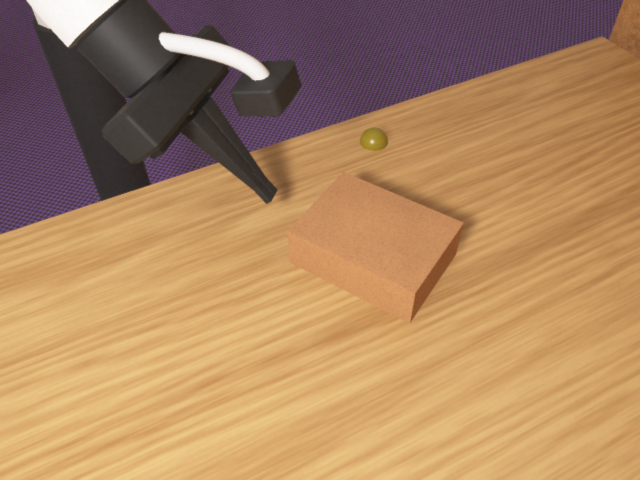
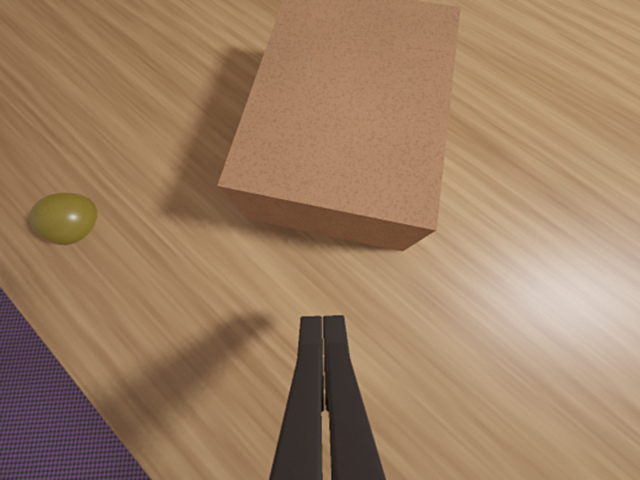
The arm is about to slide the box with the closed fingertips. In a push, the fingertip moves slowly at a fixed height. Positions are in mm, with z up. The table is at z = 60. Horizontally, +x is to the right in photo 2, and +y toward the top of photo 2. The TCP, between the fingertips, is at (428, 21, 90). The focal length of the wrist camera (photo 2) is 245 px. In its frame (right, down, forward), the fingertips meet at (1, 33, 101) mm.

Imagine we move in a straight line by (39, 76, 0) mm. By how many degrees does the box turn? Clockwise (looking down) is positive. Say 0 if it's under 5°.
-21

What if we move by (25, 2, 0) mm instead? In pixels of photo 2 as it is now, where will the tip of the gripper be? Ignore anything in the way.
(382, 317)

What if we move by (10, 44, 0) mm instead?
(344, 218)

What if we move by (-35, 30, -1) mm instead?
(243, 250)

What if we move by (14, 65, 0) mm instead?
(352, 177)

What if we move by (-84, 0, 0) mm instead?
(118, 321)

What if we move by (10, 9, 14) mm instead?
(349, 297)

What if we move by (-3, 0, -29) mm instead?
(316, 317)
